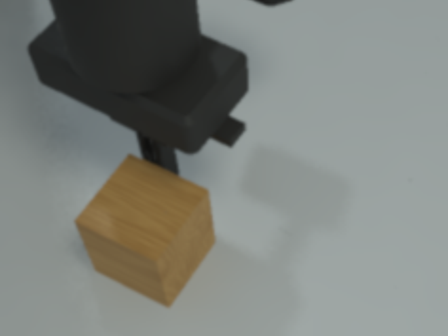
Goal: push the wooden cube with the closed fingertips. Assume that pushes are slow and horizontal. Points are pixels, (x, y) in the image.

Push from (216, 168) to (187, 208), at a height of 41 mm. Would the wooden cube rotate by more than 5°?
Yes
